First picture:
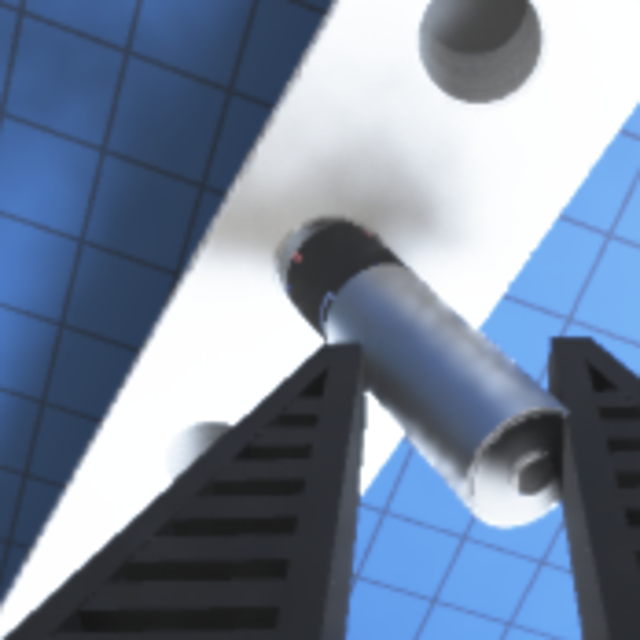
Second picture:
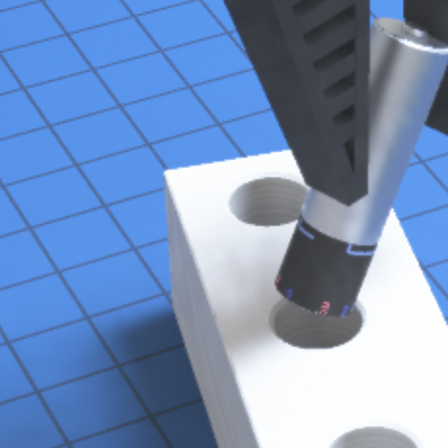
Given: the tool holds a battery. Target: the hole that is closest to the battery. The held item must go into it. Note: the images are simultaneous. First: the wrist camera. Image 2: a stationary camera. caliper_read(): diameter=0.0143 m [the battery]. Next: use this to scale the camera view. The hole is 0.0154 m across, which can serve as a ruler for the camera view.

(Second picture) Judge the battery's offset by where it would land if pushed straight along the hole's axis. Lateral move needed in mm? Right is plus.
0.8 mm
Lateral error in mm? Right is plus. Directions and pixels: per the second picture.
-0.8 mm
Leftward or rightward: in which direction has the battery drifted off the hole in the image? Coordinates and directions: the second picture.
Leftward
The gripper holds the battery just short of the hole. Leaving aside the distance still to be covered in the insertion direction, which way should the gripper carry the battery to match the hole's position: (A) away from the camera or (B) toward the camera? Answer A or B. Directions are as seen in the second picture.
B
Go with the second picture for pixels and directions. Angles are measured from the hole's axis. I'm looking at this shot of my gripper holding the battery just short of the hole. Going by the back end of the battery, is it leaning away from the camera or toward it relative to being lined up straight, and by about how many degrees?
Away from the camera, 18°
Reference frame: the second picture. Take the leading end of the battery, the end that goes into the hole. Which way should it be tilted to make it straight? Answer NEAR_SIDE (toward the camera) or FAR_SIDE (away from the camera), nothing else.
FAR_SIDE
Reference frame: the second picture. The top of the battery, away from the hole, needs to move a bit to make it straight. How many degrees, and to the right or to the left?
22° to the left
